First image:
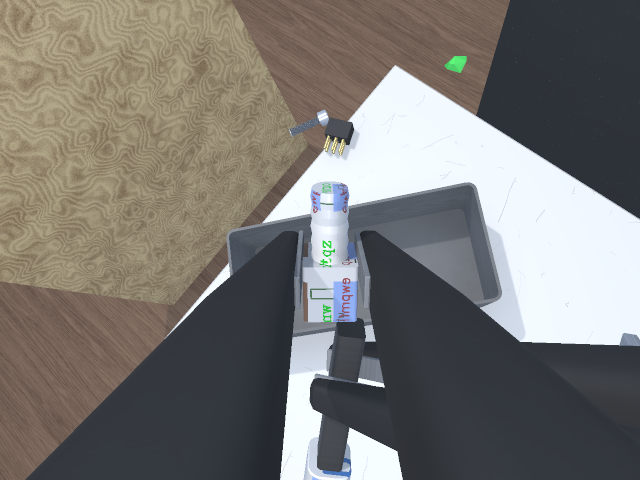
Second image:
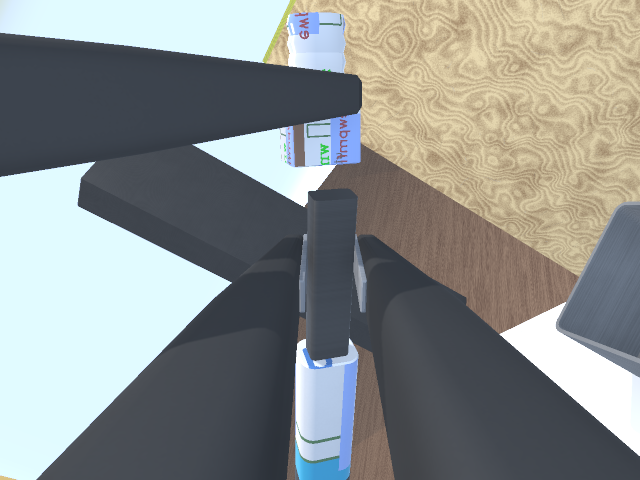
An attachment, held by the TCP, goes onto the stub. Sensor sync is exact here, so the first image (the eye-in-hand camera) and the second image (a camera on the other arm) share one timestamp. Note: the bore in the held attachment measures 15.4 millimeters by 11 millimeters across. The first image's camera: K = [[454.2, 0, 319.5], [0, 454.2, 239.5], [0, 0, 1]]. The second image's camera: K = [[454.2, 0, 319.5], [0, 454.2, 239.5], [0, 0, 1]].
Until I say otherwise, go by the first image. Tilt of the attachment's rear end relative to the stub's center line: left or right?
Left
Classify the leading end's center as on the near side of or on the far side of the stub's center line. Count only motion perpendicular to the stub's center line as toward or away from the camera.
Near side
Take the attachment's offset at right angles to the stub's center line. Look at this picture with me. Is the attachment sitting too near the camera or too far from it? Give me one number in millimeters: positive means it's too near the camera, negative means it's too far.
+3 mm
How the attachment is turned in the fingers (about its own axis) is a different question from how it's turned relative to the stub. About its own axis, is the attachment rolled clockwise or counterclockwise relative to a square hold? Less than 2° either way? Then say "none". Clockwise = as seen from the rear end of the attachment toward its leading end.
none
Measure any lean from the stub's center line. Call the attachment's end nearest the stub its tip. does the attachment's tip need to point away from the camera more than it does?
no
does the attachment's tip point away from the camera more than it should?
yes
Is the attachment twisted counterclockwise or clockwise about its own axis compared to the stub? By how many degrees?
Counterclockwise, 1°
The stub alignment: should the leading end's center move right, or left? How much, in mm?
Right, 9 mm
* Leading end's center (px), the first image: [329, 306]
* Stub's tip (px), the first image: [351, 326]
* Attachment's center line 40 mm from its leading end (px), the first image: [329, 198]
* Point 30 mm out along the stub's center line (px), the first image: [363, 251]
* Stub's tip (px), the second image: [332, 194]
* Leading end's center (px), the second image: [319, 161]
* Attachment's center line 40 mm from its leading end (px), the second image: [316, 29]
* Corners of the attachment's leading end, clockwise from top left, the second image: [280, 160], [342, 156], [361, 162], [293, 168]
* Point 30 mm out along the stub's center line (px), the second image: [336, 97]
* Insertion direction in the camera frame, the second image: [-0.02, 0.91, 0.42]
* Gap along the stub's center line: 8 mm
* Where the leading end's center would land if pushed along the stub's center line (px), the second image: [319, 186]
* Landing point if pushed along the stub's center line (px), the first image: [326, 326]
